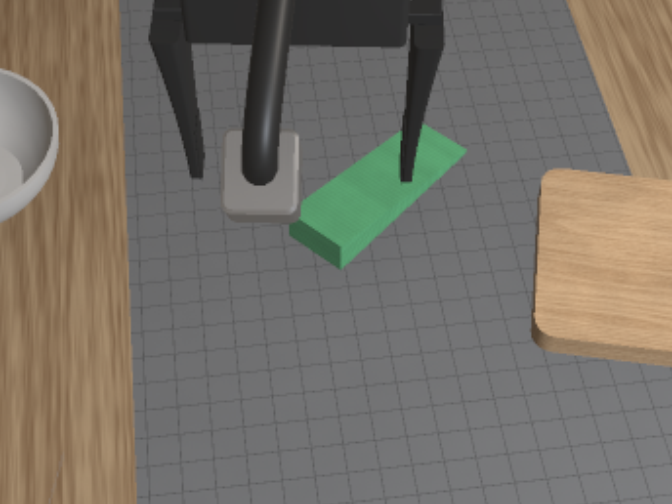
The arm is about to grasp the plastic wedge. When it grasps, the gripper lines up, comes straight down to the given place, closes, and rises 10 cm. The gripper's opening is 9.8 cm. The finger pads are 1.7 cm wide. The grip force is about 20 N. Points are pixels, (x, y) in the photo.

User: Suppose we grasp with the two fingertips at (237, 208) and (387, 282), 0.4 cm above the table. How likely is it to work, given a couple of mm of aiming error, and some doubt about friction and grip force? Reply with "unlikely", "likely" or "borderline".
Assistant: likely
